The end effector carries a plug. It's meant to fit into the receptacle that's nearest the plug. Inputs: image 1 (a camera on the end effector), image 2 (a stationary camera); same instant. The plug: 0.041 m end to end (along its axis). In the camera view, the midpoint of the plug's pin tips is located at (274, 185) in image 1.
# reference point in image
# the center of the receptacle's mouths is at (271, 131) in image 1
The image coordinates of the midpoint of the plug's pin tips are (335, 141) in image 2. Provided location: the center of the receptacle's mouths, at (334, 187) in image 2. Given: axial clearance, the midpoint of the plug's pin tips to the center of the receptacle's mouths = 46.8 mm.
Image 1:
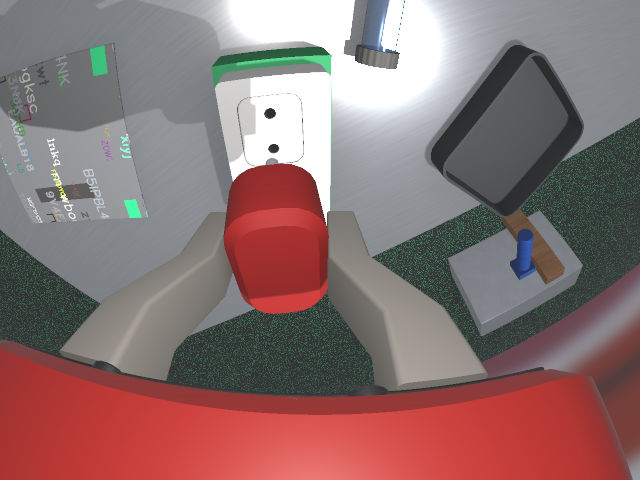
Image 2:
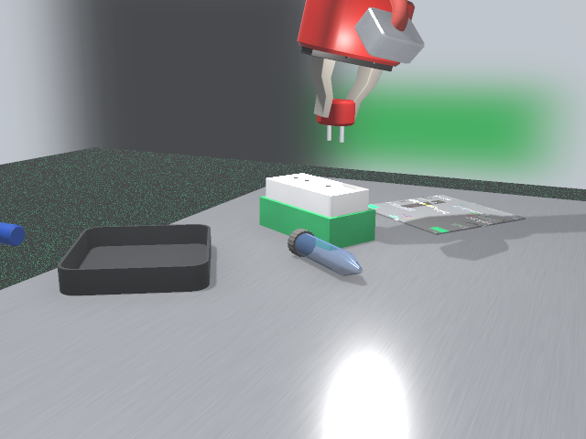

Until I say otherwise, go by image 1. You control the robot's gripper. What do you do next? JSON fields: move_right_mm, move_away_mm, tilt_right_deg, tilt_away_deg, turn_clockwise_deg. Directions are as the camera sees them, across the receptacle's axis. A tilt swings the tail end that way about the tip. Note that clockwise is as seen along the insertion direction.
{"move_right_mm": 0.0, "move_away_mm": -0.1, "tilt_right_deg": 0, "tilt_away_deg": 0, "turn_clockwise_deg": 0}
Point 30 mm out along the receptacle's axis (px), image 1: (273, 161)
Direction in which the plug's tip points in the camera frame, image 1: [-0.15, -0.70, 0.69]
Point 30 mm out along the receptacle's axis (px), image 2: (335, 158)
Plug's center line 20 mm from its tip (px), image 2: (335, 121)
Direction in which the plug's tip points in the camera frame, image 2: [0.00, 0.97, 0.25]
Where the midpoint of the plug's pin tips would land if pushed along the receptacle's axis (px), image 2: (334, 187)
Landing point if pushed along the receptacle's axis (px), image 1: (271, 131)
